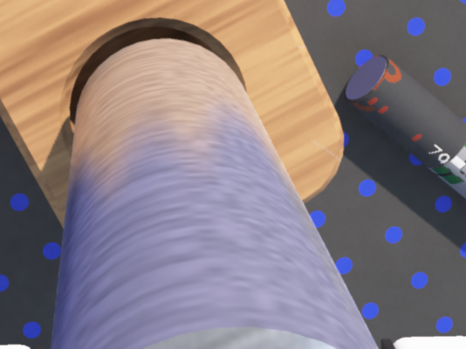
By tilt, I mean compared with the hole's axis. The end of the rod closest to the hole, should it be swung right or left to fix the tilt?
It should be swung left.
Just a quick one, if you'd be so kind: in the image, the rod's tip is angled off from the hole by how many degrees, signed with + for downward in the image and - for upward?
-2°
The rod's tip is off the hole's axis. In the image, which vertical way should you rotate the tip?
Down
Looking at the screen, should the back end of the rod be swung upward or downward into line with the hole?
upward
